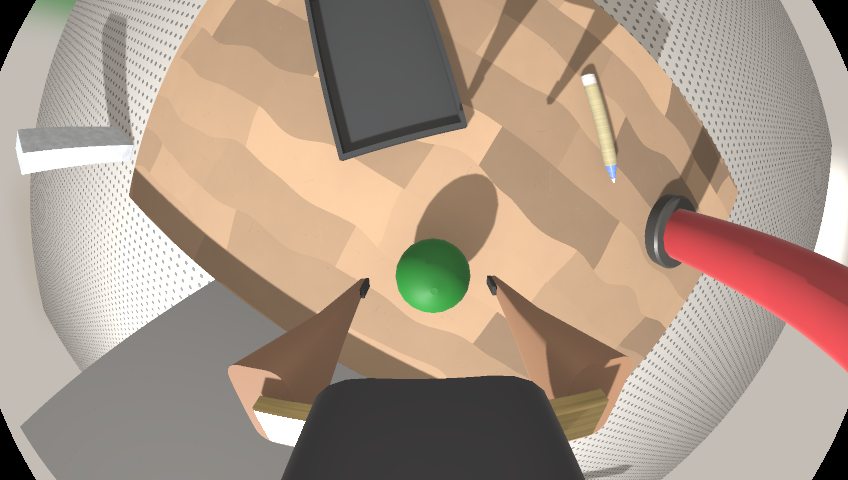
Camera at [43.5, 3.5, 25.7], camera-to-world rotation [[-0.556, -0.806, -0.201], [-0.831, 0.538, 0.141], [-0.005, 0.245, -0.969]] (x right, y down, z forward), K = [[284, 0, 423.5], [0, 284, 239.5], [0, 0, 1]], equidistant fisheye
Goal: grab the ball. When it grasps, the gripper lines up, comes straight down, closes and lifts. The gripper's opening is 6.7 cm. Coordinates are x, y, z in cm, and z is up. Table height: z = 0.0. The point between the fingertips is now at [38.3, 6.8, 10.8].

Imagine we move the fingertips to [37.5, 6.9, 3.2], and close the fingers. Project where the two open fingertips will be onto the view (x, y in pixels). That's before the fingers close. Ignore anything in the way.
[390, 255] and [471, 253]

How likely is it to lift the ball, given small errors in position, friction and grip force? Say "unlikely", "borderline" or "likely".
borderline

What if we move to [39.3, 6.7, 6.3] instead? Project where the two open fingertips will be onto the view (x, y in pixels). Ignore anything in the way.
[374, 245] and [468, 243]

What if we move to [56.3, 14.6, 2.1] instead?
[224, 137] and [280, 125]
